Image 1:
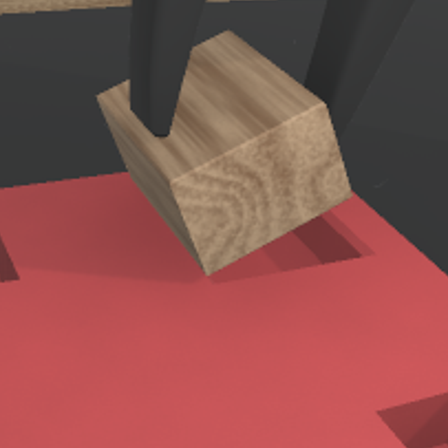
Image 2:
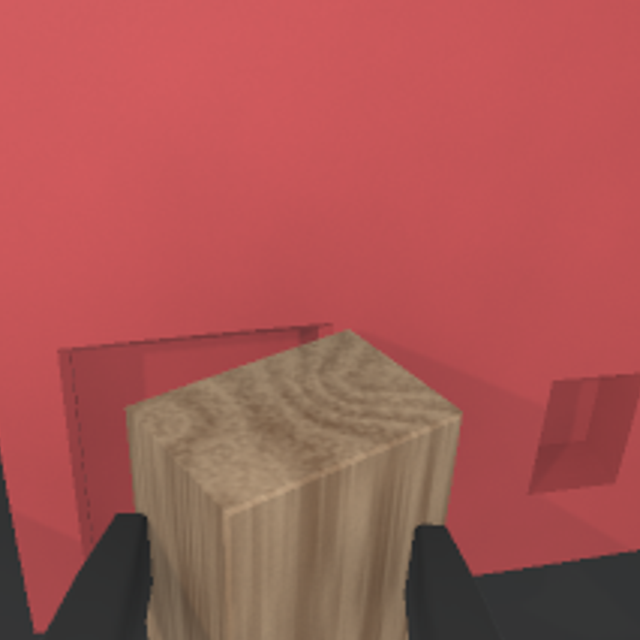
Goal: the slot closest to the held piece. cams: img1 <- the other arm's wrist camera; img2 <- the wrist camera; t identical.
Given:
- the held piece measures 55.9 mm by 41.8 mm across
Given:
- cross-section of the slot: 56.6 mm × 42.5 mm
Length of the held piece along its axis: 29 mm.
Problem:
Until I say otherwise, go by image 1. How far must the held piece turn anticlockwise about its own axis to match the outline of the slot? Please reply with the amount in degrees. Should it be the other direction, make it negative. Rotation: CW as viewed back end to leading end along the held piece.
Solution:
-1

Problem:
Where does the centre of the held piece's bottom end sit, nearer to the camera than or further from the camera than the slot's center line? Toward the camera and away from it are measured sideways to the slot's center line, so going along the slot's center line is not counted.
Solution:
nearer

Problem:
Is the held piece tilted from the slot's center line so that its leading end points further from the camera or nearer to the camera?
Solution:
further

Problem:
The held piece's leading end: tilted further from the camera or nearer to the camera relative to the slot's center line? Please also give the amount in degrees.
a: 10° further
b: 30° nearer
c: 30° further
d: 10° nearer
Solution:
a
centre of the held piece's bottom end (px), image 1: (235, 188)
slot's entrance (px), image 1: (248, 215)
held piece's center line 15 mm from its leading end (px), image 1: (218, 143)
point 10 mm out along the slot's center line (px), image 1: (250, 182)
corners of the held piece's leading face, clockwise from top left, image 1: (134, 179), (257, 115), (350, 198), (209, 275)
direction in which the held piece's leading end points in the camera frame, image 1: [0.30, 0.80, 0.53]
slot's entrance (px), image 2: (201, 478)
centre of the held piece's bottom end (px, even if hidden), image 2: (242, 499)
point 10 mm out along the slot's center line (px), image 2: (209, 513)
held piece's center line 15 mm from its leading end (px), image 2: (291, 549)
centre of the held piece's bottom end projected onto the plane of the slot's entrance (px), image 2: (232, 463)
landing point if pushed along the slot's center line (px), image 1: (233, 222)
